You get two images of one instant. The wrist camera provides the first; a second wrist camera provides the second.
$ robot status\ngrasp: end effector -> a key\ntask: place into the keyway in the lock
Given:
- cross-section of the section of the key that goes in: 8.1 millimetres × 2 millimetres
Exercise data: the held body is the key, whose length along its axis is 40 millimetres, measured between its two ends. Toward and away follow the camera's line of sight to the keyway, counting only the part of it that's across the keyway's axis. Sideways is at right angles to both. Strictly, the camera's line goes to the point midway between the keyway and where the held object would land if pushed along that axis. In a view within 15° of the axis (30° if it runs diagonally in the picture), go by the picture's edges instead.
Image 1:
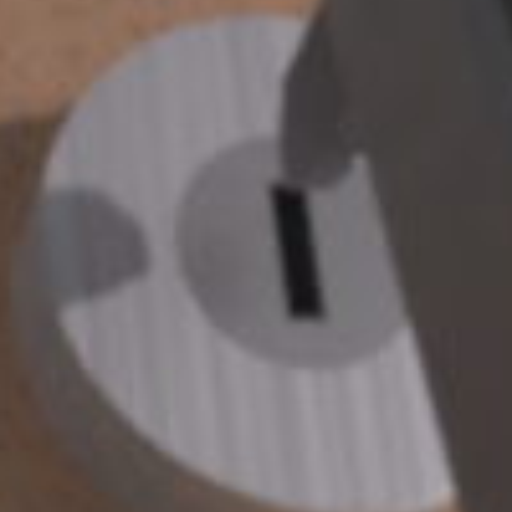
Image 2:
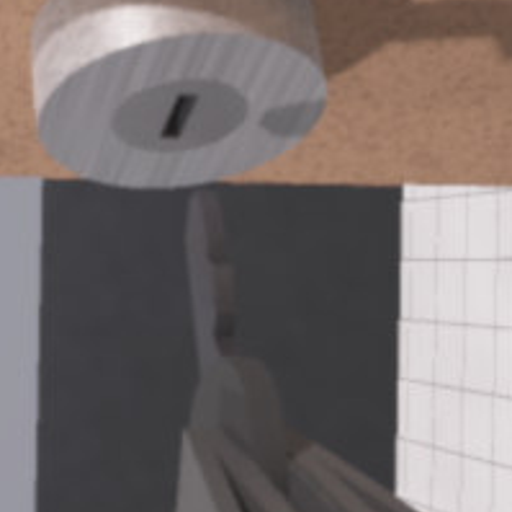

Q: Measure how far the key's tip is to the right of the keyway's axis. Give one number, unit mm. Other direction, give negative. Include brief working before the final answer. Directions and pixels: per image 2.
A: Tip at x=202, y=196, keyway at x=179, y=116
Gap along the axis ≈ 9.0 mm
Pushed straight in, it lands at x=192, y=122
Its miss has a component of 12.6 px to the right
Scale that way ≈ 9.8 px/mm
Offset = 12.6 / 9.8 = 1.3 mm
Answer: 1.3
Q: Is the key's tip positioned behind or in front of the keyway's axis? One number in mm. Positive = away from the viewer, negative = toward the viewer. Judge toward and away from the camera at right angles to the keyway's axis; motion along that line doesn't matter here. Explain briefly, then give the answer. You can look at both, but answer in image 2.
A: Image 2: tip at x=202, y=196, keyway at x=179, y=116
Image 1: tip at x=299, y=170, keyway at x=296, y=250
Let g be the gap along the axis, d the offset away from image 2's camera, and s the offset to the right in image 2
s ≈ 1.3 mm
In image 2 it looks 8.5 mm out along the axis: 0.85 g + 0.53 d = 8.5
In image 1 it looks -2.1 mm across the axis (right is positive): -0.81 d - 0.59 s = -2.1
Solving: g = 9.0 mm, d = 1.6 mm
Answer: 1.6
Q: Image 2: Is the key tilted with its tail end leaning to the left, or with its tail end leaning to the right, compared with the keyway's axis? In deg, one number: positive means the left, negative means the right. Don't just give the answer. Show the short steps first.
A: Tip at x=202, y=196
20 mm back along its center line: x=223, y=376
If it were straight, that would be at x=225, y=373
The difference has a component of 2.3 px to the left
At about 10.64 px/mm, that's 2.3 / 10.64 = 0.2 mm
Its tail end leans asin(0.2 / 20) = 1° that way, so its tip points to the right
Answer: 1
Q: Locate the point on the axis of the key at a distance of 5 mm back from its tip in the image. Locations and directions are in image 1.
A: x=319, y=130
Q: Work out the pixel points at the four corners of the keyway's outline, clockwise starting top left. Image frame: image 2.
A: x=178, y=93, x=200, y=94, x=179, y=137, x=158, y=137
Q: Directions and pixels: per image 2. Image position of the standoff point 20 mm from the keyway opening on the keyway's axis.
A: x=200, y=285
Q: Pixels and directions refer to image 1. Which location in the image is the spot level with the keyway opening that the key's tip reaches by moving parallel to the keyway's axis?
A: x=264, y=230
